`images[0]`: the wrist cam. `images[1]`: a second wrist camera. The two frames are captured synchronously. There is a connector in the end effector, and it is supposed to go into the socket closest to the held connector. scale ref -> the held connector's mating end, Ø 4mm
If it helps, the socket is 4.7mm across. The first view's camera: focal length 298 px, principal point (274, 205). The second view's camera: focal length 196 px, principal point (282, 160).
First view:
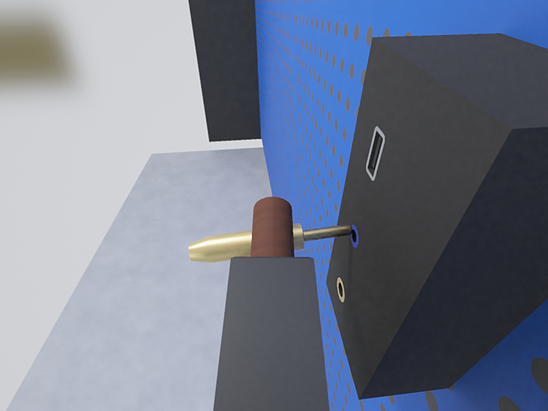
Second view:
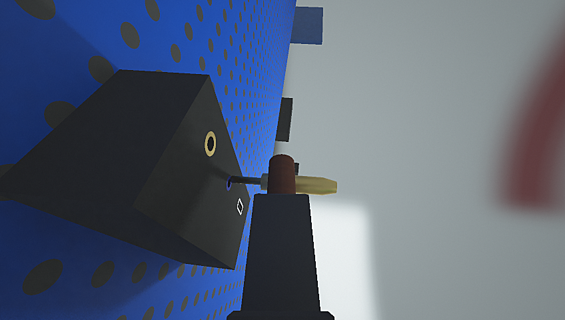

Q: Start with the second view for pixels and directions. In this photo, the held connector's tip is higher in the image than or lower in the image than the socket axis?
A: Higher

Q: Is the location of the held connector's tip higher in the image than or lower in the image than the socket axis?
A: Higher

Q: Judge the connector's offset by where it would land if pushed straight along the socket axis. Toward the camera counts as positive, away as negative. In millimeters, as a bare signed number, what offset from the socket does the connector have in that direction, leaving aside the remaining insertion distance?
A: -2

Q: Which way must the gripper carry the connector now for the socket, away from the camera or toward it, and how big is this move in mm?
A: Toward the camera, 2 mm.

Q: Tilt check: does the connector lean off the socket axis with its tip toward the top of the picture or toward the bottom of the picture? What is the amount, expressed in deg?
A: Down, 1°

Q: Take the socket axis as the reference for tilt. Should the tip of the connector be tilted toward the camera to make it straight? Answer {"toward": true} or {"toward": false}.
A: {"toward": true}

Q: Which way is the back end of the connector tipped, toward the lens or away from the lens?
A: Toward the lens
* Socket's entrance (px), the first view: (354, 236)
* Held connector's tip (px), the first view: (351, 229)
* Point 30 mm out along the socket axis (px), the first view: (269, 243)
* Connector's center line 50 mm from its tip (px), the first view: (211, 249)
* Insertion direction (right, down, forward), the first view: [0.99, -0.07, 0.08]
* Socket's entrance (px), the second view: (229, 183)
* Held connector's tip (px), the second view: (231, 179)
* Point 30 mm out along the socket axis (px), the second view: (283, 188)
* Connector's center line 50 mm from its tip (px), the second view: (322, 186)
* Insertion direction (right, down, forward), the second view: [-0.99, -0.09, 0.07]
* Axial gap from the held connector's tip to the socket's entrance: 0 mm
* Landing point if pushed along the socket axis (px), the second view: (230, 179)
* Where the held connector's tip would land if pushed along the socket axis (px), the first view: (351, 229)

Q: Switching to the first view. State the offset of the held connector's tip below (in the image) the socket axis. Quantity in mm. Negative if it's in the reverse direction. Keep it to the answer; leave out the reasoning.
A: -3
